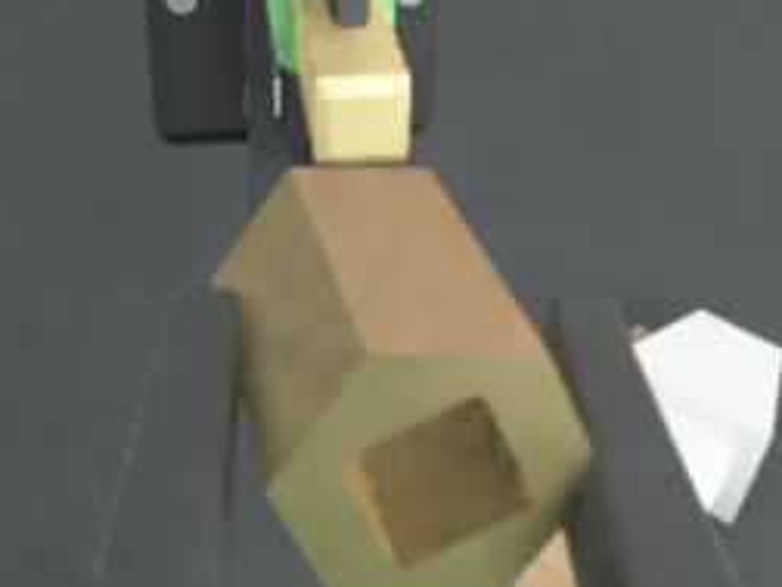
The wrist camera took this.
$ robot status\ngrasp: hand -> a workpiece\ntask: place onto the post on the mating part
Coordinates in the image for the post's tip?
(363, 126)

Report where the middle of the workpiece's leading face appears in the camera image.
(347, 276)

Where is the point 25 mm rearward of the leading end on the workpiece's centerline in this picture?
(424, 453)

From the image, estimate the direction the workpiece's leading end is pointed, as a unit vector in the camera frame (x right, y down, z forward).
[-0.17, -0.48, 0.86]

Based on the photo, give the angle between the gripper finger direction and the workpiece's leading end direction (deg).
11°

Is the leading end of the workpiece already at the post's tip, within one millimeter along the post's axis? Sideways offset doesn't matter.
No

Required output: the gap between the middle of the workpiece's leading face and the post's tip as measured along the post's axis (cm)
3.14 cm

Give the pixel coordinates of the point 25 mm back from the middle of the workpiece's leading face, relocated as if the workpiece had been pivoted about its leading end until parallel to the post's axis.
(389, 482)

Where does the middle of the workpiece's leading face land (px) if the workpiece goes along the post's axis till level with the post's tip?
(313, 106)

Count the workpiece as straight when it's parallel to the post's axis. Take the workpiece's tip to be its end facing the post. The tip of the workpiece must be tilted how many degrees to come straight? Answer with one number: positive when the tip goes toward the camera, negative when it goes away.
+4°

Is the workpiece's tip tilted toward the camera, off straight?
No.

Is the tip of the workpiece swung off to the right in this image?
No.

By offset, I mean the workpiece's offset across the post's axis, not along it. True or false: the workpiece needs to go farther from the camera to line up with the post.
True

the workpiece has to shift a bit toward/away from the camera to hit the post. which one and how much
away, 3.5 mm

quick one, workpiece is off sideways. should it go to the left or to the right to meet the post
to the right

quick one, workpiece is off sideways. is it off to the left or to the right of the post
to the left

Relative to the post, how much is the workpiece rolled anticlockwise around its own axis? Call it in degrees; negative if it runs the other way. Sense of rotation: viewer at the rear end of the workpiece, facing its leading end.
25

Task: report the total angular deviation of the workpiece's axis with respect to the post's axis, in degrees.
7°
